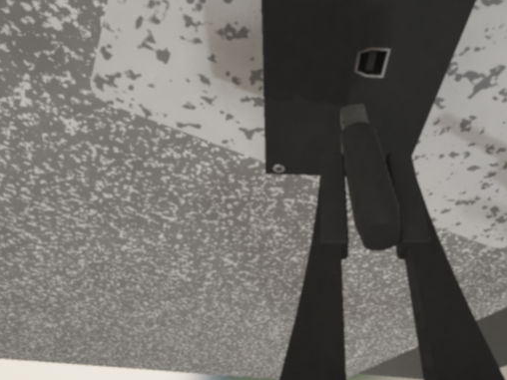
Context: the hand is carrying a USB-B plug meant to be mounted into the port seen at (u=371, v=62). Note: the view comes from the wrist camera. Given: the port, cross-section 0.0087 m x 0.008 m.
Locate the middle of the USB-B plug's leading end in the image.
(351, 114)

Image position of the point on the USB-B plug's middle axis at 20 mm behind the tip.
(362, 158)

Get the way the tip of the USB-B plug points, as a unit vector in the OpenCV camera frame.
[-0.07, -0.67, 0.74]

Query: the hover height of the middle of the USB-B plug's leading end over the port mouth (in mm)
7.3

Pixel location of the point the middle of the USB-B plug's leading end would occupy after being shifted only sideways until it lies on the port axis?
(375, 76)

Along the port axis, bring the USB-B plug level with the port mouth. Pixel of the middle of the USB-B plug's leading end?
(349, 100)

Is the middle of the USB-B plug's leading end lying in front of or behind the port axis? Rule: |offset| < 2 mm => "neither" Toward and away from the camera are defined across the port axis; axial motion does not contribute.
Behind

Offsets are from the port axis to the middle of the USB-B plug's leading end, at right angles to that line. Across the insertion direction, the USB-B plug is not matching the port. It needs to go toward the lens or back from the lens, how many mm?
Toward the lens, 12.4 mm.

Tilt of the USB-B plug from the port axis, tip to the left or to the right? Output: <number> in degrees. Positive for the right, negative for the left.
-3

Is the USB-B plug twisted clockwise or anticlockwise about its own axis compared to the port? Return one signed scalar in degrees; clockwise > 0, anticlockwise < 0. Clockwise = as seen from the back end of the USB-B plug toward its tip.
-8

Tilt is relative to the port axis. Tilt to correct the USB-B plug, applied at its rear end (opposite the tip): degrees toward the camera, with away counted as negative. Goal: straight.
-2°

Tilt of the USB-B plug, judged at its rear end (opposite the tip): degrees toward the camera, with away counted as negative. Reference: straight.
2°

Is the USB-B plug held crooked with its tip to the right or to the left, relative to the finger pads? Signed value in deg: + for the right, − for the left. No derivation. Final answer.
-5
